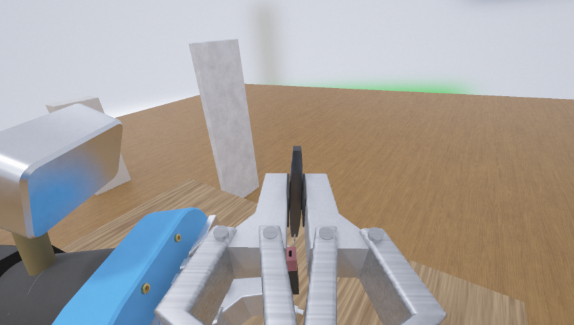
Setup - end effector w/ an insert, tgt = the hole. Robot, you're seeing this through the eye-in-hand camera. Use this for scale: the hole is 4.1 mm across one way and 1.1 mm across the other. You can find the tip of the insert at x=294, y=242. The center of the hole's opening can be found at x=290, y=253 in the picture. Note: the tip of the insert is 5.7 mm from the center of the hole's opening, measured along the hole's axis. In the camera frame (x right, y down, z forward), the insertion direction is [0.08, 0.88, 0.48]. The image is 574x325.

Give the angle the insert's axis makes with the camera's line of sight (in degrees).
35

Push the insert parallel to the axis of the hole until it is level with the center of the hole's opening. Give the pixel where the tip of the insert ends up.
x=294, y=250

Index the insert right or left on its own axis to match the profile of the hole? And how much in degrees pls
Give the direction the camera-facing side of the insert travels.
Can't tell exactly from this view: somewhere between 22° left and 17° right. A closer look or another angle would help.

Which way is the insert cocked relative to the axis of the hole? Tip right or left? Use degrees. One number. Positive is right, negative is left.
-4

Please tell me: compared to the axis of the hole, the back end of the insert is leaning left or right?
right

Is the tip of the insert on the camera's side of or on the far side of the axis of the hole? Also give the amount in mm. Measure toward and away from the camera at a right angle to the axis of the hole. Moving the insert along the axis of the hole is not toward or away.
1.4 mm to the far side

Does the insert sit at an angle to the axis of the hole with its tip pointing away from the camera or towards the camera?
away

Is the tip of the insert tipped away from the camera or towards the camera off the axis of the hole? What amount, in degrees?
9° away
